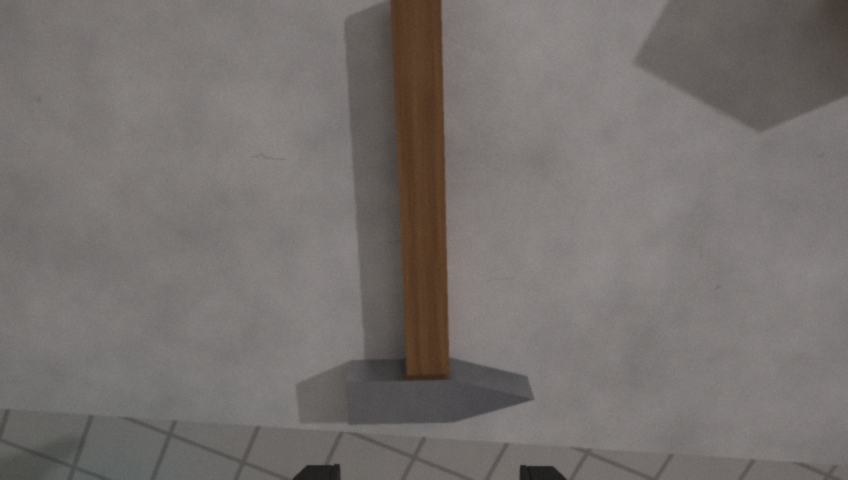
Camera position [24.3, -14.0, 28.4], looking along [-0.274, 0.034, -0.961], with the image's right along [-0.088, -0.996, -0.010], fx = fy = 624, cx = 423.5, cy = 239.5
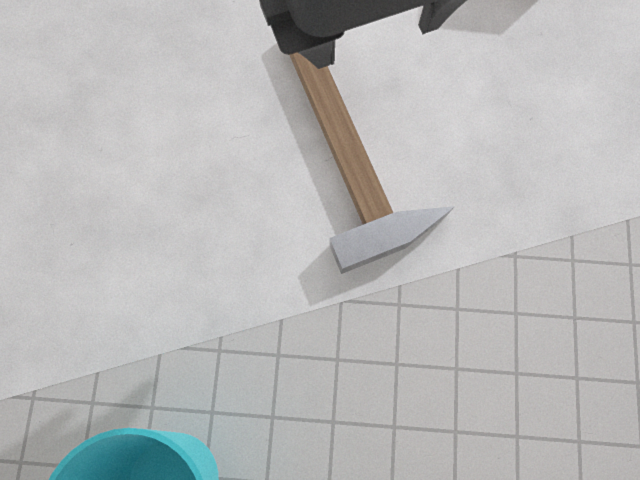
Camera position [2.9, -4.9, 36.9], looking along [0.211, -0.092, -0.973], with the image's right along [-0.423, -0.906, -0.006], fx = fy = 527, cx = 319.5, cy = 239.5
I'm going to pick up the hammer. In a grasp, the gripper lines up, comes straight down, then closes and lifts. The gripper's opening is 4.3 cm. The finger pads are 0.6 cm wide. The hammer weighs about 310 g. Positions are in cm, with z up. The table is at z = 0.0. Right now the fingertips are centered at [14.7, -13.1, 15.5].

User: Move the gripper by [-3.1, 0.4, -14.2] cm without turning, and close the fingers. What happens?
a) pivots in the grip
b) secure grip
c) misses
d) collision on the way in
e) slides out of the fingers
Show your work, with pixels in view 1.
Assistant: Open fingertips: [382, 338] and [472, 339]
Their height above the table: 1.3 cm
Way in: clear.
The fingers overlap it by 0.4 cm from their tips.
Width at the pads: 1.9 cm
Once gripped, the pads press on it head-on.
Weight: about 310 g
Center of mass: [422, 369], 1.7 cm horizontally from the middle of where it's gripped
The pads can hold that.
Answer: b

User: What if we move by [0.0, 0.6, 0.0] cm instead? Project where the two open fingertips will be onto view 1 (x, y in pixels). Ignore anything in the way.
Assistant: [315, 475] and [493, 475]

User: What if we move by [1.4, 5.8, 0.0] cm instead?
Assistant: [94, 439] and [274, 440]
